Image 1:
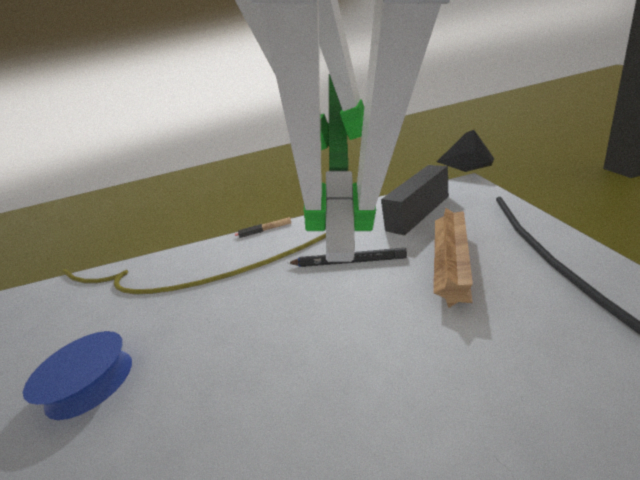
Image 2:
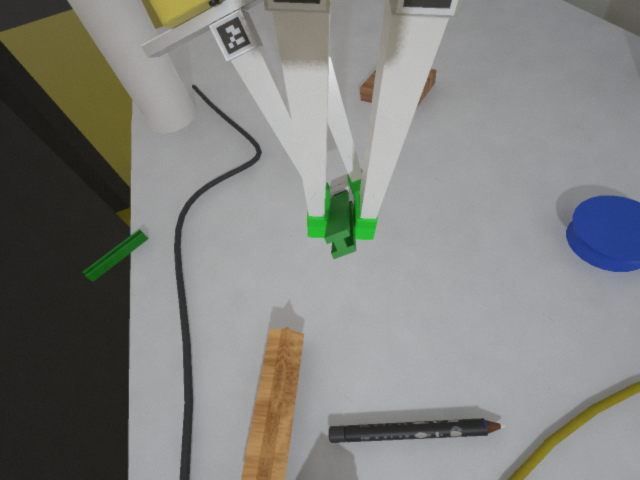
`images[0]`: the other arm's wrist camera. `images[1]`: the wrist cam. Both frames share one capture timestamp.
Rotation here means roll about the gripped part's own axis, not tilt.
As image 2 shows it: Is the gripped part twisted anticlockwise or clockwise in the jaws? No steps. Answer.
Anticlockwise
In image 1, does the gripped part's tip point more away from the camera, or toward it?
Toward
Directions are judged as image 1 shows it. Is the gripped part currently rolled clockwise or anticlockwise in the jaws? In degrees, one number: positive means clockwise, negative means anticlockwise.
+25
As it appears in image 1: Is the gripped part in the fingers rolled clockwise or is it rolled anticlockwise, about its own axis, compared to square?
Clockwise
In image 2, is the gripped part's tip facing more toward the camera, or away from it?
Away
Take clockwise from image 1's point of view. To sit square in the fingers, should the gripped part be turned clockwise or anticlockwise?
Anticlockwise
